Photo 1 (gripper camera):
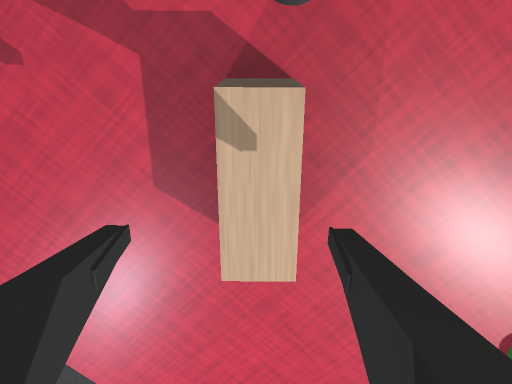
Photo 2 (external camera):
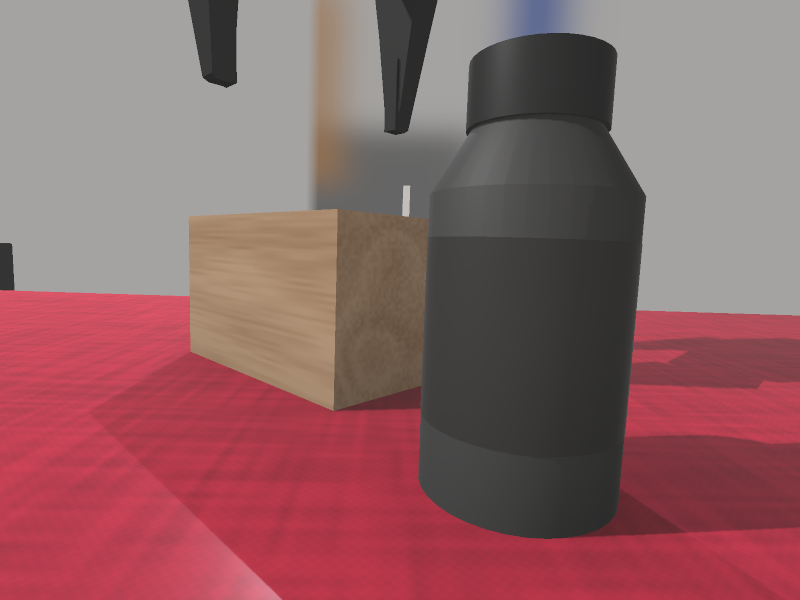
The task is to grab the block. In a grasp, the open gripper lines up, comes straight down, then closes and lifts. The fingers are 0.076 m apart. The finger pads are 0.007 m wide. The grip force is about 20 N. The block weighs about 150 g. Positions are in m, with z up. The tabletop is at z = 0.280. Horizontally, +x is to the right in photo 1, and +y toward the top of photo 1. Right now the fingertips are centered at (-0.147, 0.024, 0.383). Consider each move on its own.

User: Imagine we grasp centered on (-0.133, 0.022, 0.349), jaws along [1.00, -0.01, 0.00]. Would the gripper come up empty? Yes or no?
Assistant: Yes

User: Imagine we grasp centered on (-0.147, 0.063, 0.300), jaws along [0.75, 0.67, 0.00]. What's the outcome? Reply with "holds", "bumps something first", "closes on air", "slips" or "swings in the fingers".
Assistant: slips

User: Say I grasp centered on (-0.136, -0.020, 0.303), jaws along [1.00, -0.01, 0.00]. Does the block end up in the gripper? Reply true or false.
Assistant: true

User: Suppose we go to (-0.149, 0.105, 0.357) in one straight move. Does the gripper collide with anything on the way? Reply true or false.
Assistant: false

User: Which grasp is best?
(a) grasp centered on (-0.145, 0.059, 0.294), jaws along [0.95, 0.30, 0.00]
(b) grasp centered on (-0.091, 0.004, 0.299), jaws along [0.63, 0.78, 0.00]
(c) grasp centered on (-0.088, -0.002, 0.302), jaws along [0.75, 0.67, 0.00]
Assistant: (a)

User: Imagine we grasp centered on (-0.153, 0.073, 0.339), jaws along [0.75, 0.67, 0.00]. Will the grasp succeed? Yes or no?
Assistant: No

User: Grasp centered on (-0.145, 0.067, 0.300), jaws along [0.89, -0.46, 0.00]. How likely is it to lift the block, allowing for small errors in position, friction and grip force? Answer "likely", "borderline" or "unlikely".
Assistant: borderline

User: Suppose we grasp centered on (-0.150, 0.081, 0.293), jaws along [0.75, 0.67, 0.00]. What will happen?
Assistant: A finger hits the bottle on the way in.
